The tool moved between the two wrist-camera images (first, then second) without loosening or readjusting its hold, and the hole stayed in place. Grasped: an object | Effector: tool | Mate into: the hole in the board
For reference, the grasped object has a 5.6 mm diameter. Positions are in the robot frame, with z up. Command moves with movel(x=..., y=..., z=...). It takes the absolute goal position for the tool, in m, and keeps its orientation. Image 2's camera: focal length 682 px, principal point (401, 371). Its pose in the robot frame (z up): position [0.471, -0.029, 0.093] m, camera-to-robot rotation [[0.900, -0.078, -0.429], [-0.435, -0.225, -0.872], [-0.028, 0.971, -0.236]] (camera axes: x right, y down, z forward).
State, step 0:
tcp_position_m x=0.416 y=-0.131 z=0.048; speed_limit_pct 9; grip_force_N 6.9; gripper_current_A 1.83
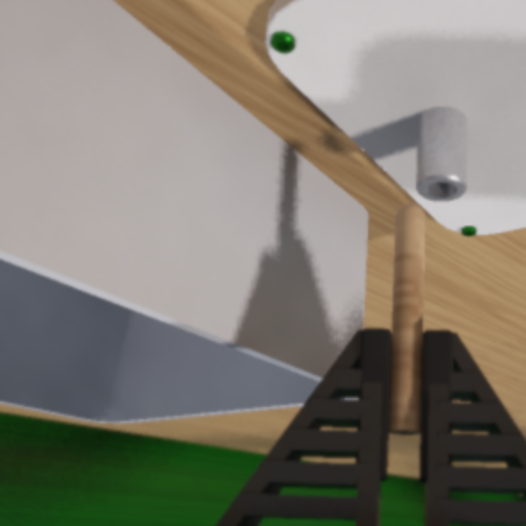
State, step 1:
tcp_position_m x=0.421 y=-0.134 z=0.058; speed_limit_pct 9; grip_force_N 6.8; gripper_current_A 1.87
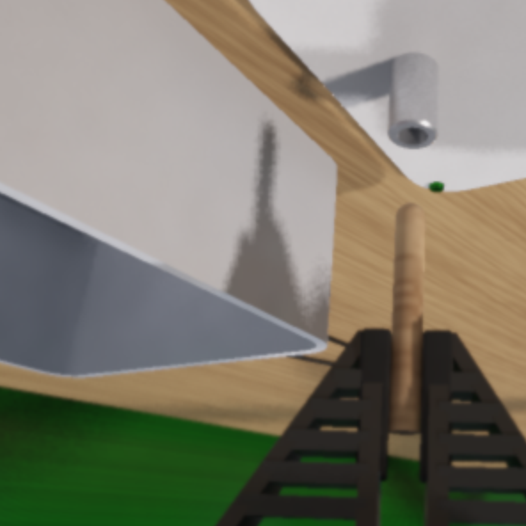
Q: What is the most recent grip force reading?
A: 6.8 N

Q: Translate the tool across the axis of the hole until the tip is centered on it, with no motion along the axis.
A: movel(x=0.421, y=-0.134, z=0.058)

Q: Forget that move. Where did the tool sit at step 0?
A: x=0.416 y=-0.131 z=0.048
